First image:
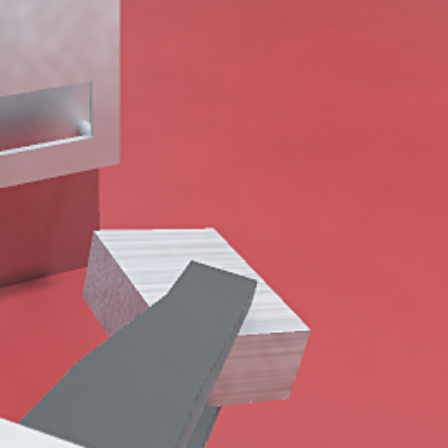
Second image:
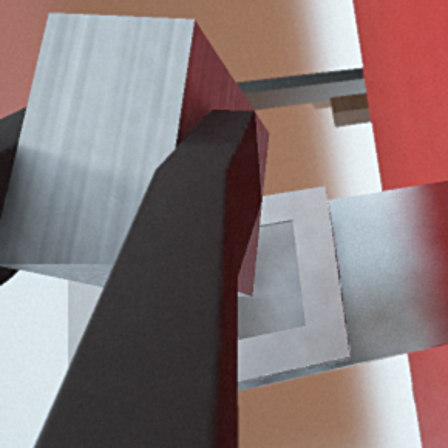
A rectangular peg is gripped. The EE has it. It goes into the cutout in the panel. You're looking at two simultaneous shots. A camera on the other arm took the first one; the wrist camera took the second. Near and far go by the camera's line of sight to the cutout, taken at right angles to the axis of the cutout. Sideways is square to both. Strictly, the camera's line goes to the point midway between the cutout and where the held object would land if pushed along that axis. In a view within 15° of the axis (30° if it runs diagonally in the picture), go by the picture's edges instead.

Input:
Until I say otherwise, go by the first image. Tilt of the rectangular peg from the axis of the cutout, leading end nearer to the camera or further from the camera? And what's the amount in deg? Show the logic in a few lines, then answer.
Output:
Leading end at [148, 262]
50 mm back along its center line: [231, 366]
If it were straight, that would be at [238, 374]
The difference has a component of 9.9 px nearer to the camera
At about 2.74 px/mm, that's 9.9 / 2.74 = 3.6 mm
Its rear end leans asin(3.6 / 50) = 4° that way, so its leading end points further from the camera
Answer: 4° further

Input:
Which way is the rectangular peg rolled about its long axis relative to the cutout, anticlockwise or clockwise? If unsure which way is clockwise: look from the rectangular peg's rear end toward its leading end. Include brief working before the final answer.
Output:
Across its leading end, its midline runs from [87, 263] to [206, 260]
Matched to the cutout, that would run from [87, 275] to [207, 248]
So it's rolled about 12° clockwise
Answer: Clockwise

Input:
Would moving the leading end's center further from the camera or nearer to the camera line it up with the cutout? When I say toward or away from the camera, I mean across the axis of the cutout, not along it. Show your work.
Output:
The first image: leading end at [148, 262], cutout at [42, 119]
The second image: leading end at [212, 211], cutout at [266, 277]
Let g be the gap along the axis, d the offset away from the first image's camera, and s the offset to the right in the first image
s ≈ -2.0 mm
In the first image it looks 47.5 mm out along the axis: 0.52 g + 0.85 d = 47.5
In the second image it looks 1.5 mm across the axis (right is positive): 1.0 d + 0.05 s = 1.5
Solving: g = 88.7 mm, d = 1.6 mm
Answer: Nearer
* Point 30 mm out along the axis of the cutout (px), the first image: [73, 158]
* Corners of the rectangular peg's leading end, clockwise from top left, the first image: [93, 230], [213, 228], [198, 290], [82, 296]
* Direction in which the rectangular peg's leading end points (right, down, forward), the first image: [-0.38, -0.51, 0.77]
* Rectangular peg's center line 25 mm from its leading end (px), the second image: [170, 181]
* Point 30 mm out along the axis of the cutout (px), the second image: [250, 260]
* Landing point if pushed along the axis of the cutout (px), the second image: [274, 278]
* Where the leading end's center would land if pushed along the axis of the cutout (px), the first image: [40, 125]

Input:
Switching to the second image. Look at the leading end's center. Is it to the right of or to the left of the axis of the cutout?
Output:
Right
